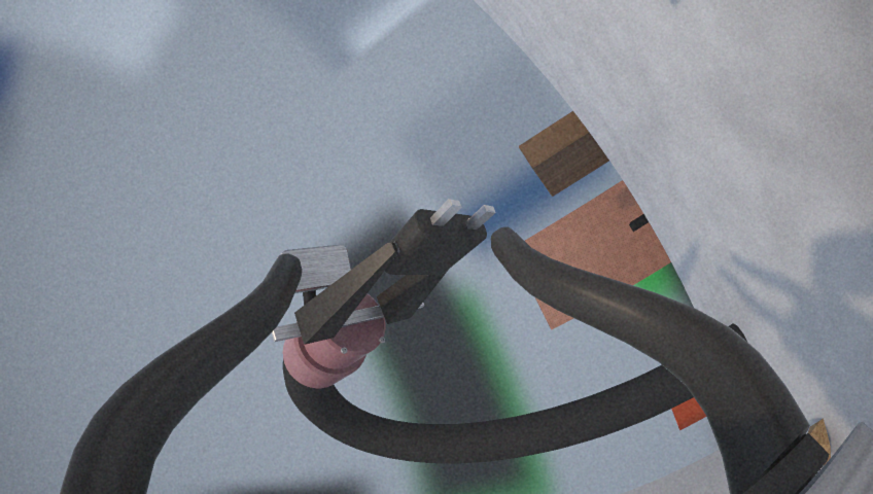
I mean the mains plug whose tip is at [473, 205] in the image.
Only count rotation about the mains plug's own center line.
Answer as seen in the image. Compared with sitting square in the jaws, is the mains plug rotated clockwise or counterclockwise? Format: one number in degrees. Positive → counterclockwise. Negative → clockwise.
-9
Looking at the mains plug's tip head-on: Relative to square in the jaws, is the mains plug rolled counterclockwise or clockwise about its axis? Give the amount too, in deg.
9 degrees clockwise
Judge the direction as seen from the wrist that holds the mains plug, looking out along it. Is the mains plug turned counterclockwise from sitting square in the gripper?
yes
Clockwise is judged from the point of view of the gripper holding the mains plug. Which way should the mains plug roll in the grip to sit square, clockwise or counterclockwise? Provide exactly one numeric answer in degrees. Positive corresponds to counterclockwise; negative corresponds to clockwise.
-9
